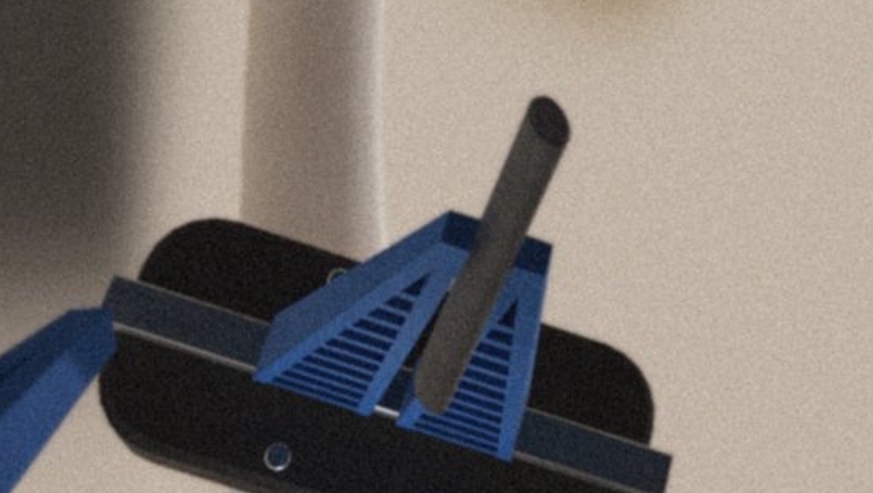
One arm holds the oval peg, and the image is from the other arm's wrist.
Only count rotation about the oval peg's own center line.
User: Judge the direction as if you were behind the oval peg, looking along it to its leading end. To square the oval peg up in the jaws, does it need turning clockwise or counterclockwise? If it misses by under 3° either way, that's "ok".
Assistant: counterclockwise
